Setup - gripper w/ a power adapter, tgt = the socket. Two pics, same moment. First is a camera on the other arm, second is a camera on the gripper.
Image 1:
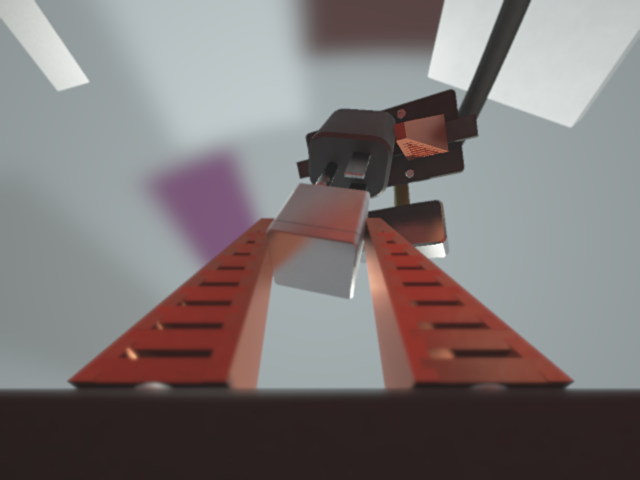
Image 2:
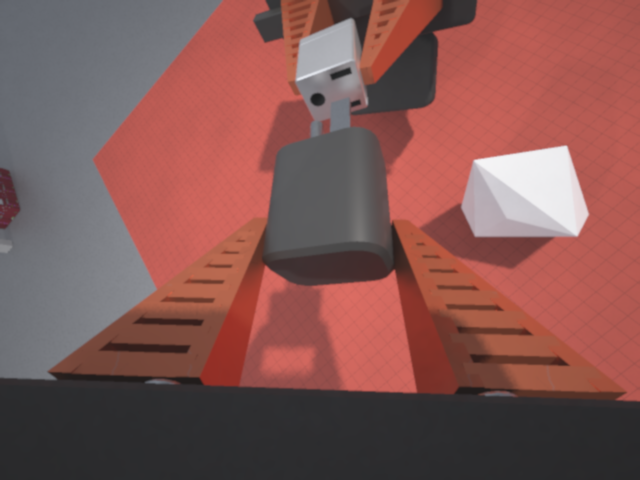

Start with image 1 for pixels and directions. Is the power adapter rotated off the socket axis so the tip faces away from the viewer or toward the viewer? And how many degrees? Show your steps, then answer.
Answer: Tip at (337, 191)
50 mm back along its center line: (359, 141)
If it were straight, that would be at (359, 140)
The difference has a component of 0.6 px away from the viewer
At about 2.12 px/mm, that's 0.6 / 2.12 = 0.3 mm
Its back end leans asin(0.3 / 50) = 0° that way
Answer: 0°
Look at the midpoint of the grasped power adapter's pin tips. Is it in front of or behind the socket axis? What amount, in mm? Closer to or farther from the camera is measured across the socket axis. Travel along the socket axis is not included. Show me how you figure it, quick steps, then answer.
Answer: Image 1: tip at (337, 191), socket at (332, 214)
Image 2: tip at (332, 120), socket at (332, 94)
Let g be the gap along the axis, d the offset away from image 1's camera, and s the offset to the right in image 1
s ≈ -1.2 mm
In image 1 it looks 7.6 mm out along the axis: 0.58 g - 0.81 d - 0.01 s = 7.6
In image 2 it looks 0.0 mm across the axis (right is positive): -0.61 d + 0.79 s = 0.0
Solving: g = 10.9 mm, d = -1.6 mm
Answer: In front, 1.6 mm
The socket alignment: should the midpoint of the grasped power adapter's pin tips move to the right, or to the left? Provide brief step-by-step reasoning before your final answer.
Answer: Tip at (337, 191), socket at (332, 214)
Gap along the axis ≈ 10.7 mm
Pushed straight in, it lands at (330, 208)
Its miss has a component of 3.9 px to the left
Scale that way ≈ 3.22 px/mm
Offset = 3.9 / 3.22 = 1.2 mm
Answer: Right
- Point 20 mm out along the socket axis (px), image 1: (344, 184)
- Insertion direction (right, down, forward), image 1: [-0.25, 0.61, -0.75]
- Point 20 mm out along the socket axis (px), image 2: (332, 135)
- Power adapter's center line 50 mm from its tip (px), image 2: (329, 250)
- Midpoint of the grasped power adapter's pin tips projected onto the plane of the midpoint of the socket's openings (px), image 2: (332, 99)
